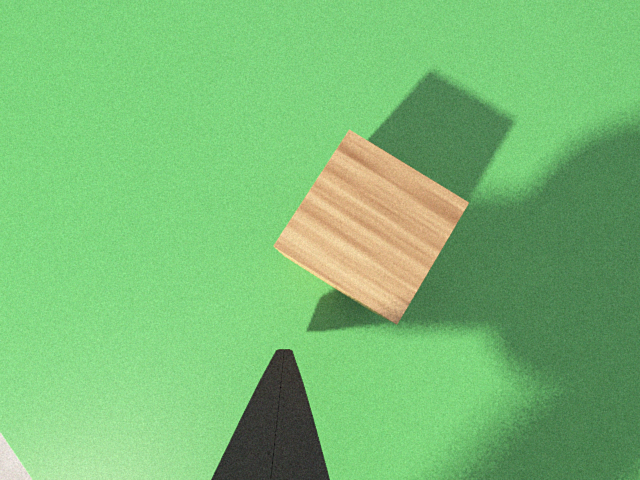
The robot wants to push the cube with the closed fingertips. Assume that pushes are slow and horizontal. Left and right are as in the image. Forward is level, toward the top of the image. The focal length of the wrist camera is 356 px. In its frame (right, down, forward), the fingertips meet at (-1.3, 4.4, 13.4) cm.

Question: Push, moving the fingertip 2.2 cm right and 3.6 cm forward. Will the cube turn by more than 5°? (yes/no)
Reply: no
